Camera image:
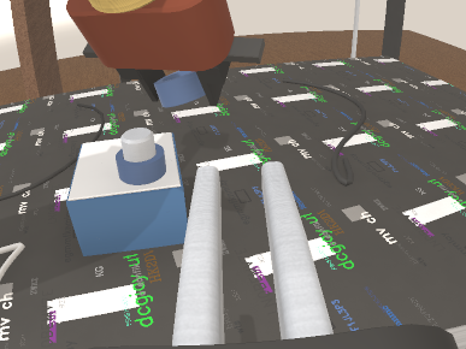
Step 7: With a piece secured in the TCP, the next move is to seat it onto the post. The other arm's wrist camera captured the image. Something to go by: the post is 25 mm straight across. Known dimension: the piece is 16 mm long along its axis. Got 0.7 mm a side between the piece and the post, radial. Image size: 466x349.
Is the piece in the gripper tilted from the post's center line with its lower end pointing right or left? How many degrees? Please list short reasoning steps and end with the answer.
Lower end at (188, 96)
10 mm back along its center line: (183, 82)
If it were straight, that would be at (187, 82)
The difference has a component of 3.9 px left
At about 1.5 px/mm, that's 3.9 / 1.5 = 2.6 mm
Its top leans asin(2.6 / 10) = 15° that way, so its lower end points right
Answer: 15 degrees right
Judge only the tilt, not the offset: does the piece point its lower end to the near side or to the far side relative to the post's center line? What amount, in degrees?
10 degrees to the near side
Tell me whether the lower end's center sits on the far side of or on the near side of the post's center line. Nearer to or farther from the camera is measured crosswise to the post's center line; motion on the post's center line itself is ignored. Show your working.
Lower end at (188, 96), post at (136, 133)
Gap along the axis ≈ 31.3 mm
Pushed straight on, it lands at (191, 138)
Its miss has a component of 11.0 px to the near side
Scale that way ≈ 0.6 px/mm
Offset = 11.0 / 0.6 = 18.3 mm
Answer: Near side
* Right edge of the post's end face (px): (150, 131)
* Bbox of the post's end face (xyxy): [122, 127, 150, 140]
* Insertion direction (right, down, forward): [-0.01, 0.86, 0.51]
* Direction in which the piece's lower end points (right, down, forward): [0.29, 0.87, 0.39]
